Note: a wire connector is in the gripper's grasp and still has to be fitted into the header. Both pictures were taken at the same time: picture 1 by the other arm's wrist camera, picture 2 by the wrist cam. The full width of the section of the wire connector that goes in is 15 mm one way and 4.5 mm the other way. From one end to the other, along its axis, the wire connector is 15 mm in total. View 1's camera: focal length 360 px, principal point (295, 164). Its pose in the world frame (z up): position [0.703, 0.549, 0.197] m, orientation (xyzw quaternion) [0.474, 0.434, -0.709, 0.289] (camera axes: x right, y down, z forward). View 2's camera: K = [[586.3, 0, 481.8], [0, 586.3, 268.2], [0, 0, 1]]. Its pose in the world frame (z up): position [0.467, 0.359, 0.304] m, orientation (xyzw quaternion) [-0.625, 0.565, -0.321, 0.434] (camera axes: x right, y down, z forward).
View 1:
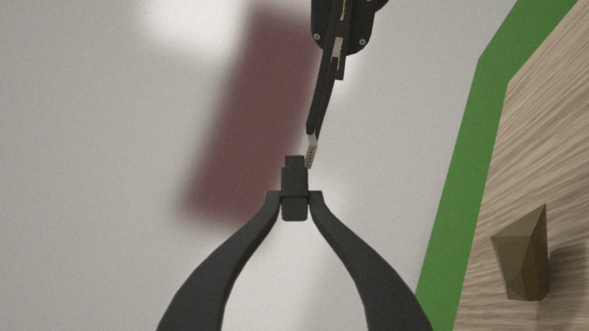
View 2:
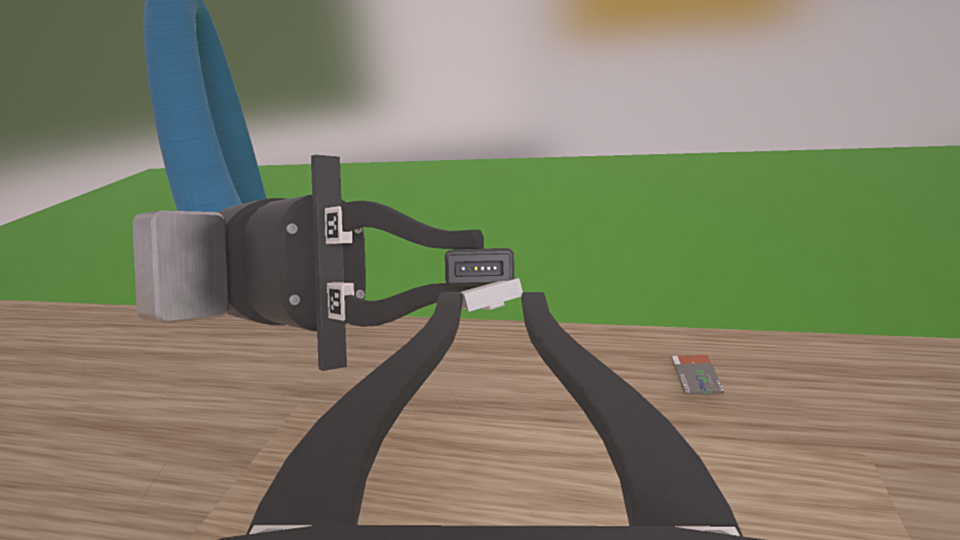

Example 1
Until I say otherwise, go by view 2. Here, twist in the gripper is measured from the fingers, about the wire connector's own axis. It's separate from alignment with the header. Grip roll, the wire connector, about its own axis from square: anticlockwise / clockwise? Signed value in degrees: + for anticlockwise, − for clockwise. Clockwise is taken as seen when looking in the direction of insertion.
15.0
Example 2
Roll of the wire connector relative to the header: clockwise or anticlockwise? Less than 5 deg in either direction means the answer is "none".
anticlockwise
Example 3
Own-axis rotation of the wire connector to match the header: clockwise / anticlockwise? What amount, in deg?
clockwise, 13.2 deg
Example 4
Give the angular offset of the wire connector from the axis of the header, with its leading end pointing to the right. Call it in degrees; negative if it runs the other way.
-17.3
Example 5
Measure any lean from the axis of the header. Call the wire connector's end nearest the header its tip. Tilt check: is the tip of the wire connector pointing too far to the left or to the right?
left
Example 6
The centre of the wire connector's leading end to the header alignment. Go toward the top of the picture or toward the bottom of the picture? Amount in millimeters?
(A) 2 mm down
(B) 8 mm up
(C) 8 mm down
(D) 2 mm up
B
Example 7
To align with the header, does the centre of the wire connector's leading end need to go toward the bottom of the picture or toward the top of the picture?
up
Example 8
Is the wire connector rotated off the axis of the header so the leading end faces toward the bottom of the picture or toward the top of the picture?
down
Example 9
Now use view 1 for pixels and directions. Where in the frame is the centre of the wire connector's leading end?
(309, 157)
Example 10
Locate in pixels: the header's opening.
(294, 167)
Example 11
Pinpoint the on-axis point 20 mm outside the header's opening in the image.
(294, 136)
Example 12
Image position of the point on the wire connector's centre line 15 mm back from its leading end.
(306, 141)
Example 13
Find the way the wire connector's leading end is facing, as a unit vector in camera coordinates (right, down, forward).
[0.08, 0.59, -0.81]
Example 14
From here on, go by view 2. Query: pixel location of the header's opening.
(479, 268)
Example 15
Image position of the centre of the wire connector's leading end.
(479, 294)
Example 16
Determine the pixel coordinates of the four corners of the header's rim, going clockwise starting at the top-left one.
(454, 261), (503, 260), (503, 275), (454, 276)
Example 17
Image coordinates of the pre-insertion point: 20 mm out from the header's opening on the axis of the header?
(477, 271)
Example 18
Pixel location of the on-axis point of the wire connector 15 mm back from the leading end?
(494, 294)
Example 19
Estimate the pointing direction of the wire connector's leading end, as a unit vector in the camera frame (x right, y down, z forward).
[-0.28, 0.04, 0.96]
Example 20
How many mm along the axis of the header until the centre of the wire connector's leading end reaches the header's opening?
6 mm
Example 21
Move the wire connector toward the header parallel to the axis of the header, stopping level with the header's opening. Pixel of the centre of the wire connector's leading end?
(479, 292)
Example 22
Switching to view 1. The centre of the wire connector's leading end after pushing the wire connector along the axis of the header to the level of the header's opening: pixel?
(310, 167)
